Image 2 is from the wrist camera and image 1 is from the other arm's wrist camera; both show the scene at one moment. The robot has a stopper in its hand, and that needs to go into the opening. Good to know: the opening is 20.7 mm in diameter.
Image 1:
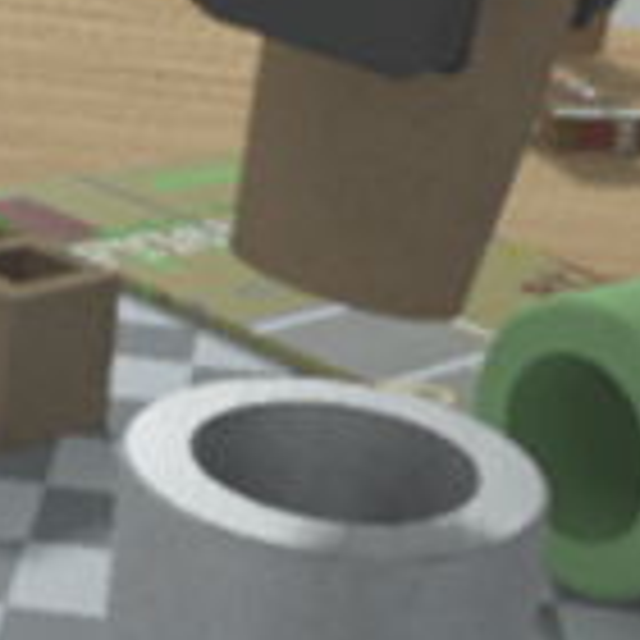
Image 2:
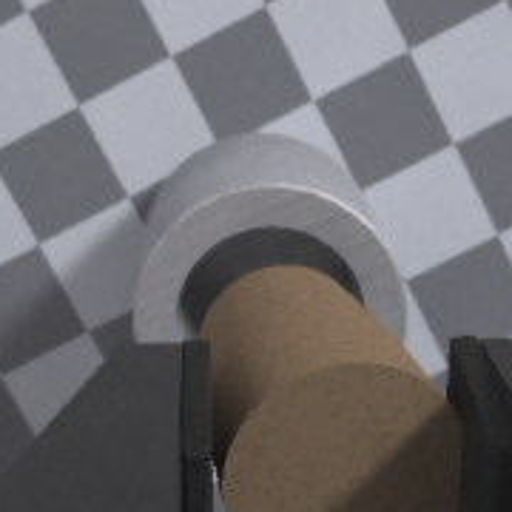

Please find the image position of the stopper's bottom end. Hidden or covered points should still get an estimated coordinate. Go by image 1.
(344, 276)
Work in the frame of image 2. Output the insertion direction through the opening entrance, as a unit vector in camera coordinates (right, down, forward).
[0.02, -0.30, 0.96]
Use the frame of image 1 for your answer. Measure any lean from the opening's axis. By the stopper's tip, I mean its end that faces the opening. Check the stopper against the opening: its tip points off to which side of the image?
Left
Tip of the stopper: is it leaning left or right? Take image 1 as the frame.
Left.
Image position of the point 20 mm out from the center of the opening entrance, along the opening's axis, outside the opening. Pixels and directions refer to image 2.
(279, 374)
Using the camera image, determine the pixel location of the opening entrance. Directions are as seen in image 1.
(334, 458)
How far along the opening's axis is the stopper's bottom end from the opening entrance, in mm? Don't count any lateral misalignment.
12.7 mm
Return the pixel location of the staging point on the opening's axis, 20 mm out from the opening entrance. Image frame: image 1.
(363, 179)
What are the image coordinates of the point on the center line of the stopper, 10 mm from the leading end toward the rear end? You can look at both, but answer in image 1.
(381, 139)
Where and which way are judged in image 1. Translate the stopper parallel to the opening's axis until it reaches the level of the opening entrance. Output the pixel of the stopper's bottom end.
(326, 452)
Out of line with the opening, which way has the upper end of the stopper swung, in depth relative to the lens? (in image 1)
Away from the lens
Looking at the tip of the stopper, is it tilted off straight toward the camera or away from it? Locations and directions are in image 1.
Toward
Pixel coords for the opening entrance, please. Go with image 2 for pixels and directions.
(270, 319)
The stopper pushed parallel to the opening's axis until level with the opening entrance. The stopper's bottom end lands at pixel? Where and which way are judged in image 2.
(275, 311)
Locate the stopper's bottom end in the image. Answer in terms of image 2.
(280, 344)
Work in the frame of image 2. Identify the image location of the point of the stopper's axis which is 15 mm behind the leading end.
(311, 405)
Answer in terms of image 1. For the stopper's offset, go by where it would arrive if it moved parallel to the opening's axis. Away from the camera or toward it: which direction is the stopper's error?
Away from the camera.
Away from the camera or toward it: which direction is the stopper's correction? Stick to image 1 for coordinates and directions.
Toward the camera.
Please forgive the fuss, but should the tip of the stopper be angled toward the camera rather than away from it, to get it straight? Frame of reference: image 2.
No
